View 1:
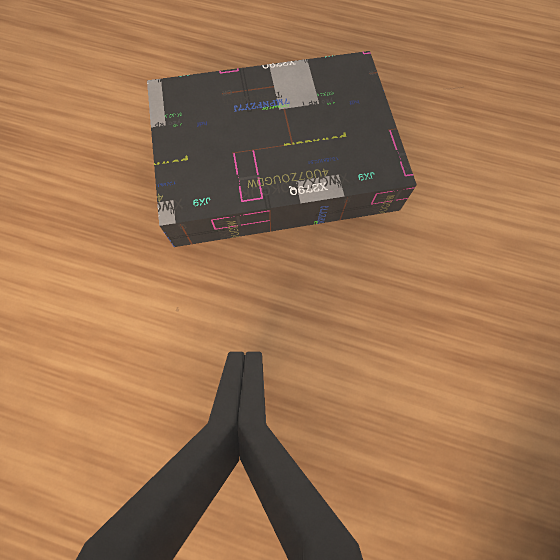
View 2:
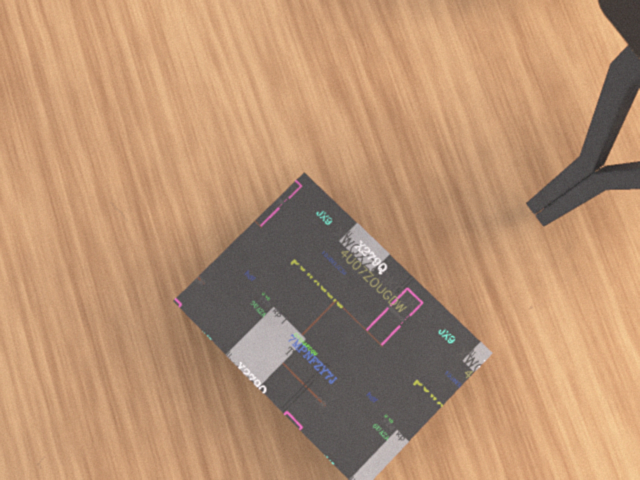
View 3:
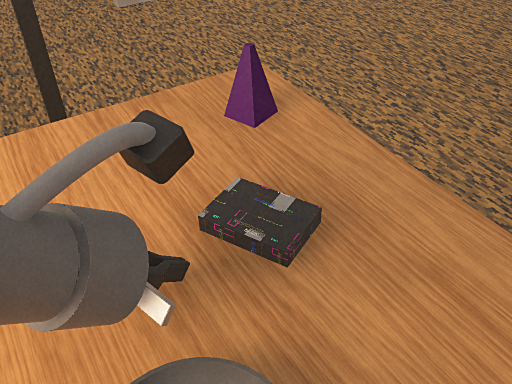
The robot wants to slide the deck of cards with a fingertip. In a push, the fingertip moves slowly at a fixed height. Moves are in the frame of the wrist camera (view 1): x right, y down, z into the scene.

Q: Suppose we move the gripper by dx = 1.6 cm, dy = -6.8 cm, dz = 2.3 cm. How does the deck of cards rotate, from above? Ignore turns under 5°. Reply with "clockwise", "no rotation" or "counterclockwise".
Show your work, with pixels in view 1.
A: The push goes from (246, 371) to (293, 176).
In view 1, it goes mostly up.
The center of mass is at (274, 146).
The push's line passes right of the center of mass.
Pushing up, right of the center of mass, turns it counterclockwise.
Answer: counterclockwise

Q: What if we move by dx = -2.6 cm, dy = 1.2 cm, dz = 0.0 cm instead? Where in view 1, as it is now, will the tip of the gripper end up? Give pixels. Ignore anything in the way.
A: (163, 411)
